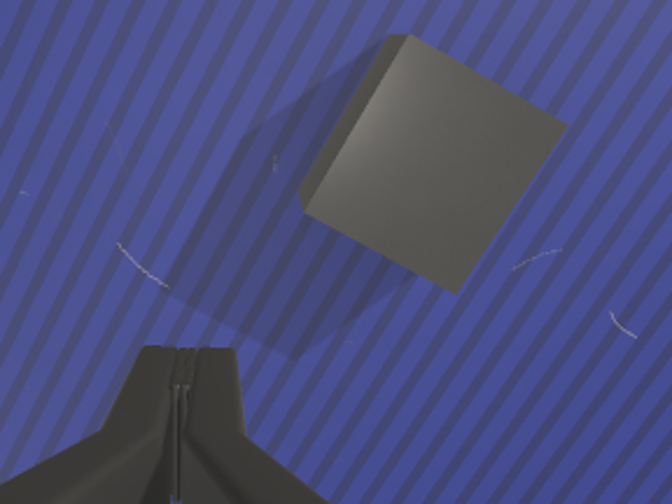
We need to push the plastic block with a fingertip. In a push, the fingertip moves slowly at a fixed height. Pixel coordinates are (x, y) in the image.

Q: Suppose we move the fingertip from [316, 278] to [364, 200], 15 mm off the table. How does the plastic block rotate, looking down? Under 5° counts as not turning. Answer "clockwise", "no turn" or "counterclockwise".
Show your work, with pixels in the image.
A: In the image, it goes mostly up.
The center of mass is at [421, 160].
The push's line passes left of the center of mass.
Pushing up, left of the center of mass, turns it clockwise.
Answer: clockwise
